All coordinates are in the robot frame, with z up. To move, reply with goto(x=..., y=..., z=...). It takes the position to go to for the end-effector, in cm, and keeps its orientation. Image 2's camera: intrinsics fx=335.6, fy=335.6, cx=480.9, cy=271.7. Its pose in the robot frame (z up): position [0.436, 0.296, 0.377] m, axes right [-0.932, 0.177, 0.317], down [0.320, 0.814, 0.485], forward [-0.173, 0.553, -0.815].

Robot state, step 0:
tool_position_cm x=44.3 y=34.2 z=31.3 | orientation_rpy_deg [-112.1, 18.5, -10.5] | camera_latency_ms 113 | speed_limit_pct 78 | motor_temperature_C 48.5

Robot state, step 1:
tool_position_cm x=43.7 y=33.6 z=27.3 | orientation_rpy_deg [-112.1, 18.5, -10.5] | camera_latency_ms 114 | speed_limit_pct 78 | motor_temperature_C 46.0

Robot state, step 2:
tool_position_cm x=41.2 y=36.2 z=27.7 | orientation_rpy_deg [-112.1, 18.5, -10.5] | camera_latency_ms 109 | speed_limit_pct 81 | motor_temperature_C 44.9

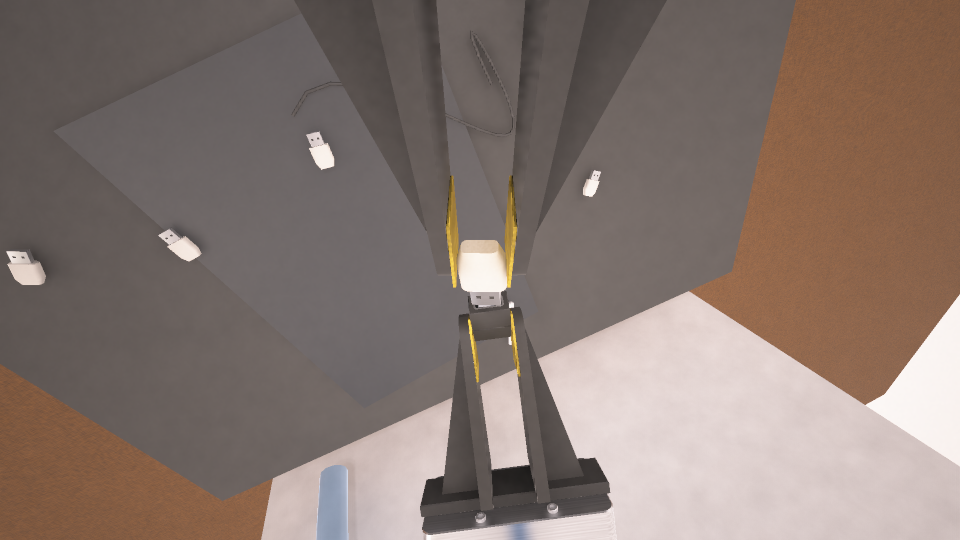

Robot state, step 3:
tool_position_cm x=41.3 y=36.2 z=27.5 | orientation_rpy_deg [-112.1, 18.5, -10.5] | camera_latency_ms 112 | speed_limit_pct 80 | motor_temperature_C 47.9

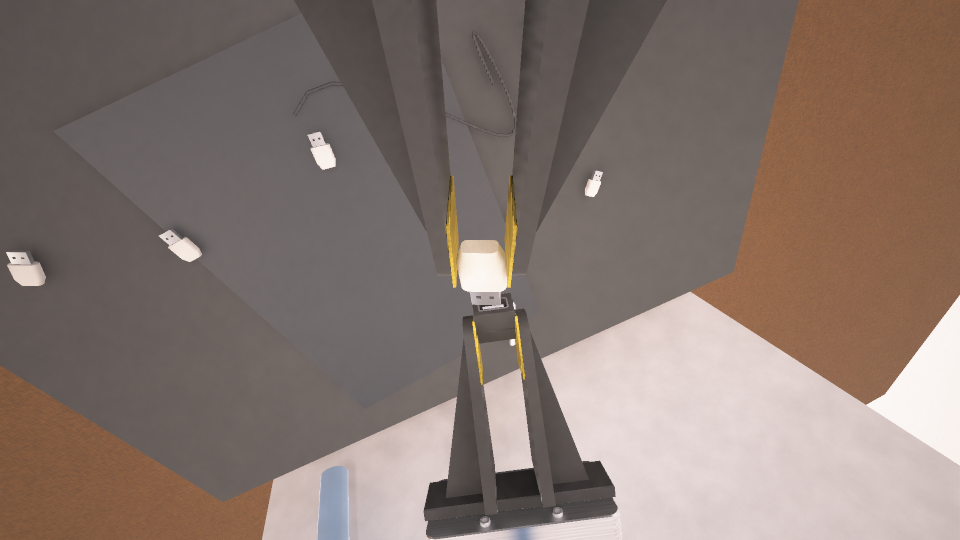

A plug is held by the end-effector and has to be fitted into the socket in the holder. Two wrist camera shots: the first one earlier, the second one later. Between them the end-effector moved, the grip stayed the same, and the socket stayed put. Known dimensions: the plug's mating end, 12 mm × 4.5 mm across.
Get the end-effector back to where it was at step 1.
goto(x=43.7, y=33.6, z=27.3)

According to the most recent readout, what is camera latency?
112 ms

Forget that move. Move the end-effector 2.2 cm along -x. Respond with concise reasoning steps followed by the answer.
Now at x=41.3 y=36.2 z=27.5
Move by x=-2.2 y=0.0 z=0.0
x: 41.3 - 2.2 = 39.1
y: 36.2 + 0.0 = 36.2
z: 27.5 + 0.0 = 27.5
So: goto(x=39.1, y=36.2, z=27.5)

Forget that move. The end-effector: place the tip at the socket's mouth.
goto(x=40.9, y=37.2, z=26.6)
